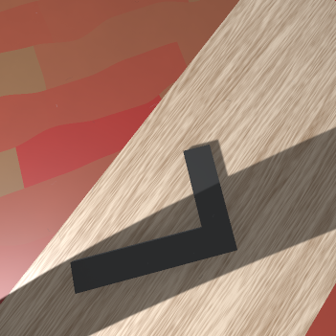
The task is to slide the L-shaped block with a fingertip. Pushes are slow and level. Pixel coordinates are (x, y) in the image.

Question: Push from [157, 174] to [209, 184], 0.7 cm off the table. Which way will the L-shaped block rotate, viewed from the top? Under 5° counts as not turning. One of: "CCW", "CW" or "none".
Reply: CW
